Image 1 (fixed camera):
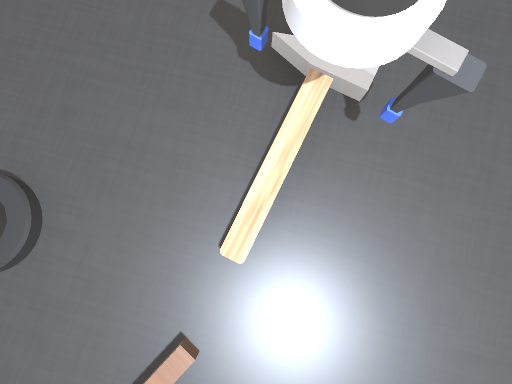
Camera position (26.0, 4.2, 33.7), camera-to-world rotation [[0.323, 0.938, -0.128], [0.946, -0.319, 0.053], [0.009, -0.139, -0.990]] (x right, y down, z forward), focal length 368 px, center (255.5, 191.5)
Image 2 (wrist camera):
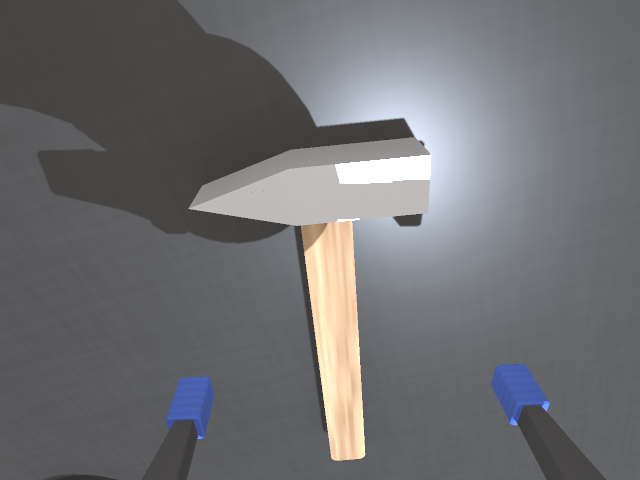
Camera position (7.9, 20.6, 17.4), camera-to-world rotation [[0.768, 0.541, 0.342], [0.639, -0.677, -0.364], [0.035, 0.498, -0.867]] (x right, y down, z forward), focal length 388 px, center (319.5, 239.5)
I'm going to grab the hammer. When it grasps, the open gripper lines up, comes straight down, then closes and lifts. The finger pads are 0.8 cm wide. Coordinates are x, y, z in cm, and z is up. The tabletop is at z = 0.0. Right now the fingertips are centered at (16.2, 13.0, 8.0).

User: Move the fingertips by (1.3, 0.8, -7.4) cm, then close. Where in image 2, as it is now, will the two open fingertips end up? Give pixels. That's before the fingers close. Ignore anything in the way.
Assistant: (271, 271) and (460, 265)

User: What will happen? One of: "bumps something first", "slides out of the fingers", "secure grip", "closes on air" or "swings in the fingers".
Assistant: swings in the fingers

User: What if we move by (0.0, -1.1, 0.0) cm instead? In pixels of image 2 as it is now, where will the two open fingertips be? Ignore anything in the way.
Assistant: (195, 403) and (467, 392)

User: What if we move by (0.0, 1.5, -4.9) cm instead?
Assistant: (253, 277) and (472, 270)

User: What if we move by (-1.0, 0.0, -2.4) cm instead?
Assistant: (203, 326) and (452, 317)

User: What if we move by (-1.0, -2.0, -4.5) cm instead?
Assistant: (190, 320) and (403, 312)
